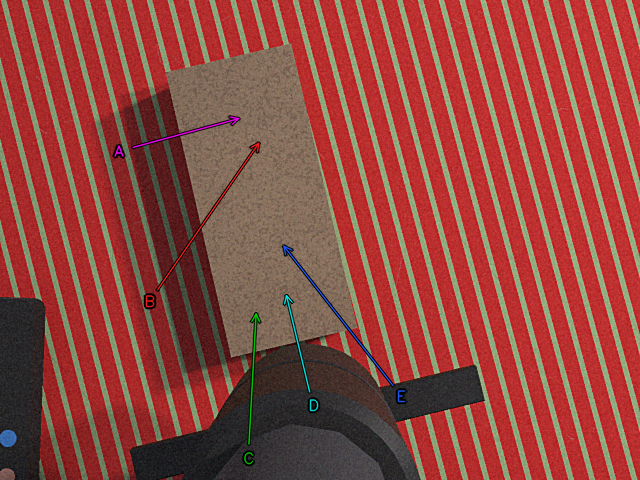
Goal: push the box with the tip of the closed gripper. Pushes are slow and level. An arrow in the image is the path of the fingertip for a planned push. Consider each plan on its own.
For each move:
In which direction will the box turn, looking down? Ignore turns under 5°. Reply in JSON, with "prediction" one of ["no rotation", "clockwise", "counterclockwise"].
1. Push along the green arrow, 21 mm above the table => {"prediction": "no rotation"}
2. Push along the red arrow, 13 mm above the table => {"prediction": "clockwise"}
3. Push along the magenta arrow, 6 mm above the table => {"prediction": "clockwise"}
